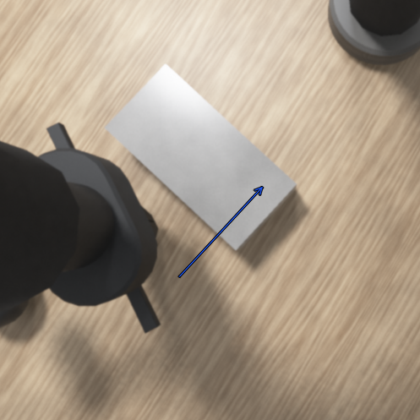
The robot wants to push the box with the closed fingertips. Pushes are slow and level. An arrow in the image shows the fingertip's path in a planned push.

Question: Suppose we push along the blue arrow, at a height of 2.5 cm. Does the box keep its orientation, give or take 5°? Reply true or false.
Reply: false
